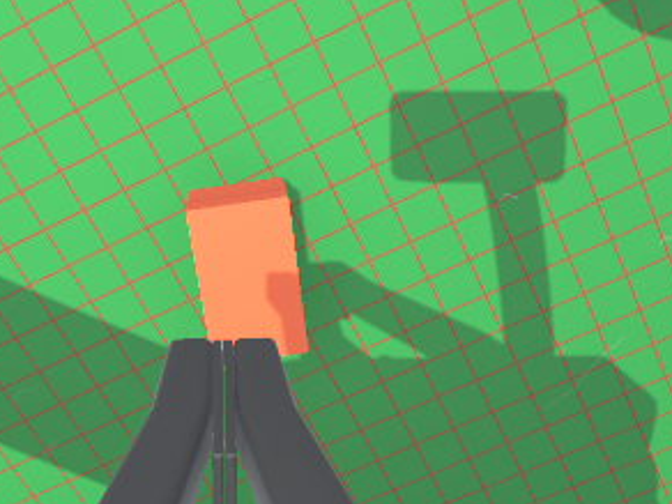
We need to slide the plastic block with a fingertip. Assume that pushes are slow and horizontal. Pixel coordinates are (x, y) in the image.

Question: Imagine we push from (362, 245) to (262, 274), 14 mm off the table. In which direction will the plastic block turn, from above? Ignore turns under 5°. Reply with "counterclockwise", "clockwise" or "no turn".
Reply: no turn
